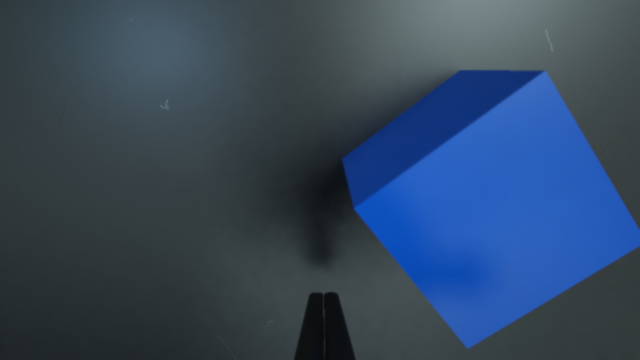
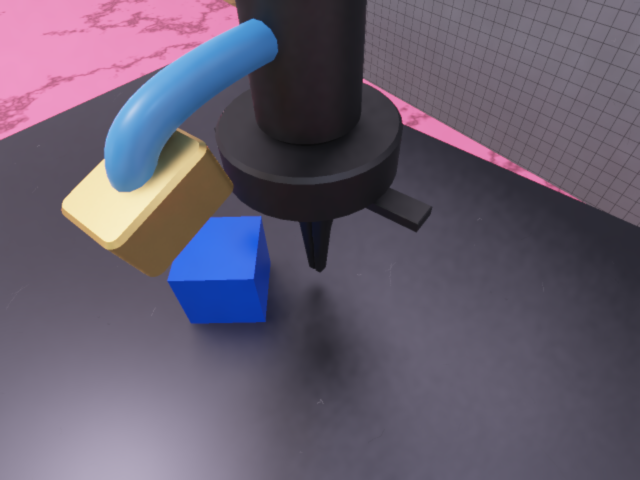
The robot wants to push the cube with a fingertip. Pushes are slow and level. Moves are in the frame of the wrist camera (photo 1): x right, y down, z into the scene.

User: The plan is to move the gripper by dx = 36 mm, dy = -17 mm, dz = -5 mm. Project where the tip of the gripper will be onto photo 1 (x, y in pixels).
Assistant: (436, 251)

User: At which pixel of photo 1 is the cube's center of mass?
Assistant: (463, 192)

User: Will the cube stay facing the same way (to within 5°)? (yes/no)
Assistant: no

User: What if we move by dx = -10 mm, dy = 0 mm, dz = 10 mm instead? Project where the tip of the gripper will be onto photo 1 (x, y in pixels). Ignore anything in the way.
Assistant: (294, 290)
